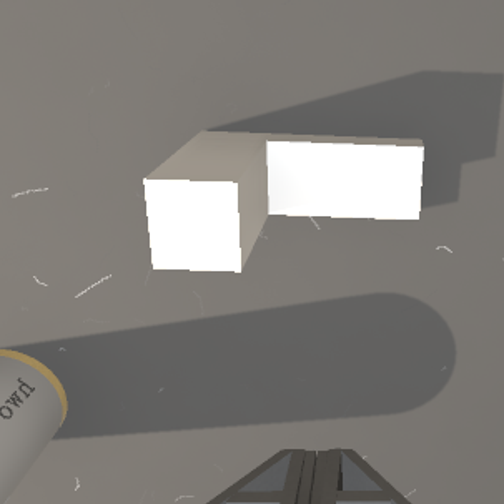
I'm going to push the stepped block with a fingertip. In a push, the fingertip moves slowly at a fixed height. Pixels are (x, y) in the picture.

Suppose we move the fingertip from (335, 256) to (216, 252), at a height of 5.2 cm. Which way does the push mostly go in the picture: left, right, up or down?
left

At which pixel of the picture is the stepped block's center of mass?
(258, 188)

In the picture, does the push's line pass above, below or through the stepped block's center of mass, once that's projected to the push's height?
Below it

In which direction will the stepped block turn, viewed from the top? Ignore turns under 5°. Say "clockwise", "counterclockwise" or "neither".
clockwise
